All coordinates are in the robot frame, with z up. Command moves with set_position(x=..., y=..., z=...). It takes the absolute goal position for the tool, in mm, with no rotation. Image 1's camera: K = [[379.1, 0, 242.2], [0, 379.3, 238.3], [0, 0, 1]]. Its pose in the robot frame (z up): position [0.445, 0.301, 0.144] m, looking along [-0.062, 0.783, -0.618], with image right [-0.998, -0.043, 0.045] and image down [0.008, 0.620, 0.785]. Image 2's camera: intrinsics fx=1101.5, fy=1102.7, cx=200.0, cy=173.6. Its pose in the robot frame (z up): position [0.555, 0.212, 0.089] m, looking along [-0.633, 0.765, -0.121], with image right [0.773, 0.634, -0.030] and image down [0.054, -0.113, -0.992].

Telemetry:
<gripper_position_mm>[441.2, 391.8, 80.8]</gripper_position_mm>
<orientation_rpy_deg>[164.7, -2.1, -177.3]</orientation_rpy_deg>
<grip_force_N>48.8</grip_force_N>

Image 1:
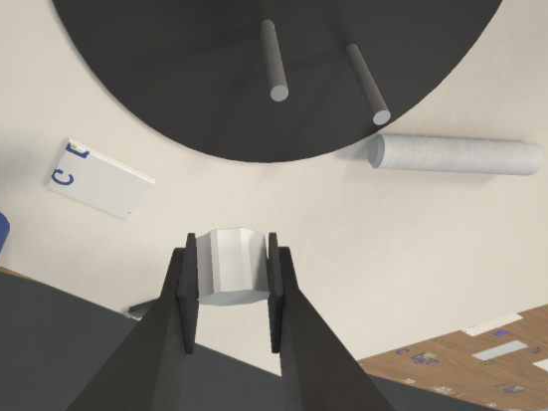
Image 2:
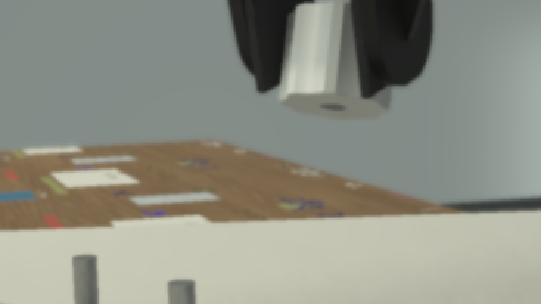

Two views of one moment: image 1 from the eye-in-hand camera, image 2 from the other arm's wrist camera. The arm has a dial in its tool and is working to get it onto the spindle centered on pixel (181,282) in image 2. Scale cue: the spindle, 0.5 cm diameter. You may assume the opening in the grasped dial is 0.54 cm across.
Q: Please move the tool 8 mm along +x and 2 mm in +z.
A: set_position(x=449.2, y=391.8, z=82.8)
